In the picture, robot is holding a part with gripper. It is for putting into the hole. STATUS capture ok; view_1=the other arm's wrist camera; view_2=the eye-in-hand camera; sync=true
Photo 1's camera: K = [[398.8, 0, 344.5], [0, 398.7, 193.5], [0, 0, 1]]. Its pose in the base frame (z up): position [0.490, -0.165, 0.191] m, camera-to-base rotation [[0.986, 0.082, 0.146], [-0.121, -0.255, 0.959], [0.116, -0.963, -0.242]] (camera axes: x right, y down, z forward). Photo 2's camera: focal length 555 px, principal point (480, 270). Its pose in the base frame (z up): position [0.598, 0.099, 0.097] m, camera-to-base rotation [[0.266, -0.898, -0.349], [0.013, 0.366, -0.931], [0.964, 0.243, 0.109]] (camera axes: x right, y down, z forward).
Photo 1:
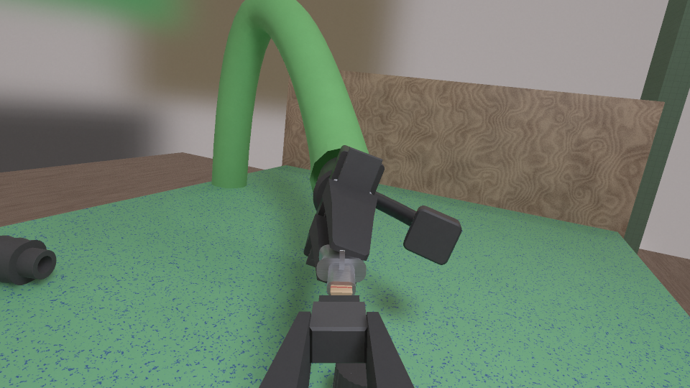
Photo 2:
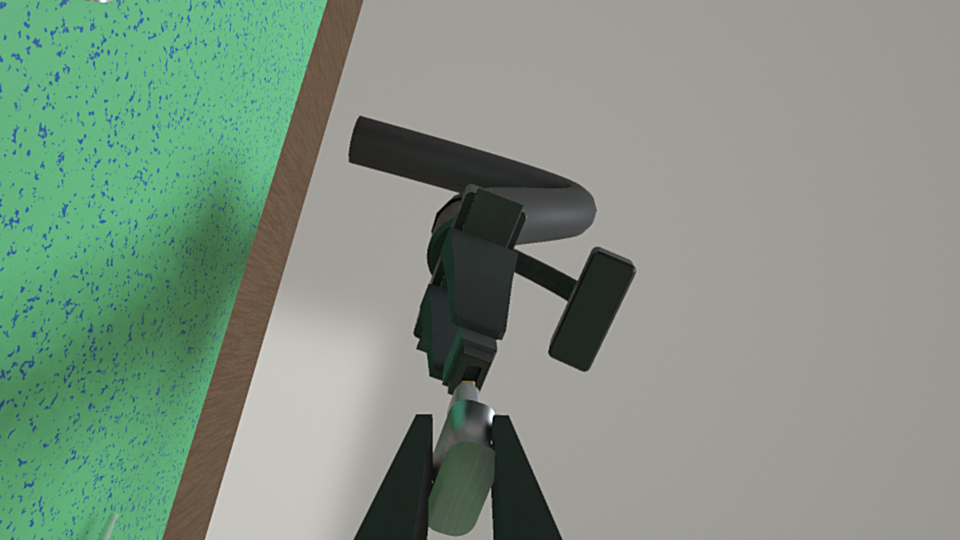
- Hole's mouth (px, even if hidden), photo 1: (339, 306)
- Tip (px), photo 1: (341, 296)
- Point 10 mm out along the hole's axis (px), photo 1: (339, 293)
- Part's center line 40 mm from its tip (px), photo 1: (341, 257)
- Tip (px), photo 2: (463, 392)
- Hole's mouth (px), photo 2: (469, 379)
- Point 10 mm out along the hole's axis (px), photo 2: (469, 395)
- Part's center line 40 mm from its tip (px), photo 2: (461, 483)
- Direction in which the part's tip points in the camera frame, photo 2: [-0.02, -0.25, 0.97]
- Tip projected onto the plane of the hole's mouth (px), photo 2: (464, 375)
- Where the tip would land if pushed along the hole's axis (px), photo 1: (341, 311)

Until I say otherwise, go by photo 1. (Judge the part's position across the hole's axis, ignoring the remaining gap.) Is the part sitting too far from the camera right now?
Yes

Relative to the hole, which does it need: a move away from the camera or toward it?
toward

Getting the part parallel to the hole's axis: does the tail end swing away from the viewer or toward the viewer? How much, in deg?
0 deg

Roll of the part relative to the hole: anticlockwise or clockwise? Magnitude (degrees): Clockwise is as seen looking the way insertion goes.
Anticlockwise, 2 deg

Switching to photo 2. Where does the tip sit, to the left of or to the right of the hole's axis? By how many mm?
Left, 2 mm

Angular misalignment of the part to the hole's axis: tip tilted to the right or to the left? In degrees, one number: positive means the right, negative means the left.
0
